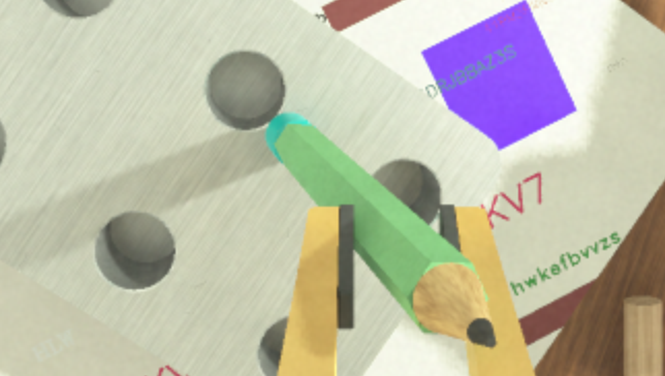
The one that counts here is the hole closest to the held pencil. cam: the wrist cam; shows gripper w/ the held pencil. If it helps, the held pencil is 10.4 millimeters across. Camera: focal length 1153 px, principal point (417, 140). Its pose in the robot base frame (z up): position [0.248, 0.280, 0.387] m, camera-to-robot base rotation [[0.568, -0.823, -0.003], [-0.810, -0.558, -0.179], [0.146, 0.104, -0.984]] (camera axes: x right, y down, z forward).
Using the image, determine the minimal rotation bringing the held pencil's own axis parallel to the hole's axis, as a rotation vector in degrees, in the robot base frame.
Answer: [-8, -1, 0]
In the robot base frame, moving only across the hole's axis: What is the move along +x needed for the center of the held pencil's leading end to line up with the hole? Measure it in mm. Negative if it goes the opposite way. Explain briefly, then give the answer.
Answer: Move right ≈ -9.2 mm, along [0.57, -0.82, 0.00]
Move toward the bottom of the picture ≈ -9.7 mm, along [-0.82, -0.57, 0.00]
x: -9.2 × 0.57 + -9.7 × -0.82 = 2.7 mm
Answer: +2.7
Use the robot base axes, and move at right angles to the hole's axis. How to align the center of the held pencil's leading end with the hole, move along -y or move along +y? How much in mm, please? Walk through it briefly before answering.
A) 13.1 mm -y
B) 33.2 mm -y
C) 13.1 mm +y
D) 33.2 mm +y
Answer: Move right ≈ -9.2 mm, along [0.57, -0.82, 0.00]
Move toward the bottom of the picture ≈ -9.7 mm, along [-0.82, -0.57, 0.00]
y: -9.2 × -0.82 + -9.7 × -0.57 = 13.1 mm
Answer: C
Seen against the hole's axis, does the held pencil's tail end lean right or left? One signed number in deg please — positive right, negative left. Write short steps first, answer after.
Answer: Leading end at (288, 134)
50 mm back along its center line: (332, 179)
If it were straight, that would be at (298, 162)
The difference has a component of 34.1 px right
At about 5.57 px/mm, that's 34.1 / 5.57 = 6.1 mm
Its tail end leans asin(6.1 / 50) = 7° that way, so its leading end points left
Answer: +7
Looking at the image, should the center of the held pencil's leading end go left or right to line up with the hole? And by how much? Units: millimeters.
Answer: left, 9.2 mm
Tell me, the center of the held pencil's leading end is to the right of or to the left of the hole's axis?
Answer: right
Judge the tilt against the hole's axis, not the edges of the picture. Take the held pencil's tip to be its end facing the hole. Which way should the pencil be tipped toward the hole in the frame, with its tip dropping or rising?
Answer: dropping
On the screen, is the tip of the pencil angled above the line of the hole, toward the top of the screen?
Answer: Yes
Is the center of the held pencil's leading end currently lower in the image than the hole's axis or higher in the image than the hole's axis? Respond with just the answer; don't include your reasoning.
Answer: lower
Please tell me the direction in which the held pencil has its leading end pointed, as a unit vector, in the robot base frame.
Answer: [-0.02, 0.14, -0.99]
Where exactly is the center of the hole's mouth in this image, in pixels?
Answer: (245, 91)
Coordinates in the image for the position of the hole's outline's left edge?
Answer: (205, 91)
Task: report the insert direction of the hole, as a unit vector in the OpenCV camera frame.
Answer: [-0.15, -0.10, 0.98]
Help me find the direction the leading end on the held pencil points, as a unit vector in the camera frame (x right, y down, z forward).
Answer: [-0.27, -0.17, 0.95]
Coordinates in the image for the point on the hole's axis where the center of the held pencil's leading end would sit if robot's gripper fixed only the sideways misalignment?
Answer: (245, 91)
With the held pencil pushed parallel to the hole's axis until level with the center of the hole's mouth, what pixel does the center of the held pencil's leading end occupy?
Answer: (288, 134)
